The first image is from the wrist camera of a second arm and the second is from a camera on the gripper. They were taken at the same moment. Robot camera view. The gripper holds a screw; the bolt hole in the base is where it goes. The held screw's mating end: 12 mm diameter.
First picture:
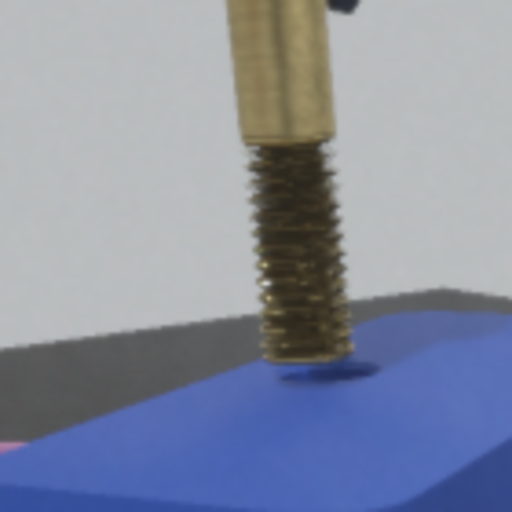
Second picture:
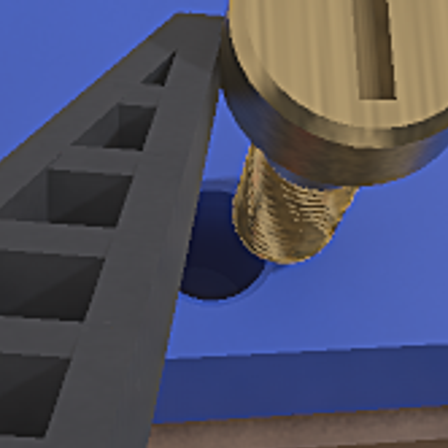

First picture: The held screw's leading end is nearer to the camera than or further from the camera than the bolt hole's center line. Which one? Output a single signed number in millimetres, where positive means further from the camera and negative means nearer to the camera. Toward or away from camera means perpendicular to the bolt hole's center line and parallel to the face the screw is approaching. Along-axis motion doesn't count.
-8

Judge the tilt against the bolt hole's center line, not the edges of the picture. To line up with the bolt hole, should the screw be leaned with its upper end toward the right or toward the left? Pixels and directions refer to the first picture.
Its upper end should be leaned toward the right.

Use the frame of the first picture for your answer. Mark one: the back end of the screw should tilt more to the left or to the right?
right

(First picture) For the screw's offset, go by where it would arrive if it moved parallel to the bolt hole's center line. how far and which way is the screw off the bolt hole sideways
2 mm left

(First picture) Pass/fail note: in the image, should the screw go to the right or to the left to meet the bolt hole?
To the right

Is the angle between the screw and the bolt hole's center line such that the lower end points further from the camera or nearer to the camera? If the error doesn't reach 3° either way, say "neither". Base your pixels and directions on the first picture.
neither

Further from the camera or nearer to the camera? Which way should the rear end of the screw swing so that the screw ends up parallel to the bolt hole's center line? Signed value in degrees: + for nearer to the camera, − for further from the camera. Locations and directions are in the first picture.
0
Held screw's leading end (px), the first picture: [309, 357]
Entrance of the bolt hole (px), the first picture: [326, 370]
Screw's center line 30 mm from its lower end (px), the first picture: [285, 104]
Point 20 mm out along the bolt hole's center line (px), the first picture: [317, 213]
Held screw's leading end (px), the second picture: [284, 214]
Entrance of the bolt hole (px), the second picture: [212, 242]
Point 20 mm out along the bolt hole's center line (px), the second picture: [226, 181]
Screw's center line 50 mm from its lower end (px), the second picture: [358, 38]
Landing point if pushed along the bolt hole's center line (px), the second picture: [281, 223]
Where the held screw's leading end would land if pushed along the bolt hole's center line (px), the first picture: [310, 383]
